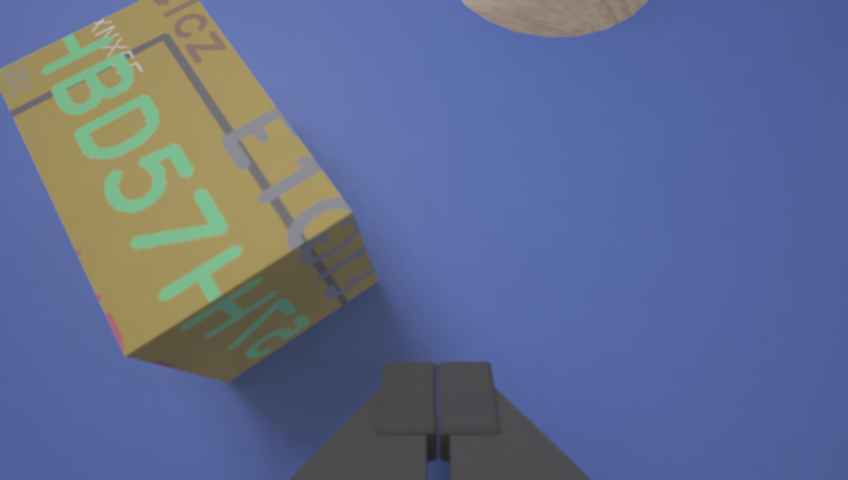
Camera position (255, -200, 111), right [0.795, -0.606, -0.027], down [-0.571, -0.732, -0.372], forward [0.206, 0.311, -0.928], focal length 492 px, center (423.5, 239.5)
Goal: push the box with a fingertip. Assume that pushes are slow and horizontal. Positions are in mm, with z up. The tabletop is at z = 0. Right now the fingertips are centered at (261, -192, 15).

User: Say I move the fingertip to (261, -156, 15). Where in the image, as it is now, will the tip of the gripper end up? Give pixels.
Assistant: (332, 239)

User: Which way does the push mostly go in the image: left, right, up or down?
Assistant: up

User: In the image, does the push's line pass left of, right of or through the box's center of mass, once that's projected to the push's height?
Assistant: Right of it

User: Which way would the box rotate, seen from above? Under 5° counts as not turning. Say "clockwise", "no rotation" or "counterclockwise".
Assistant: counterclockwise
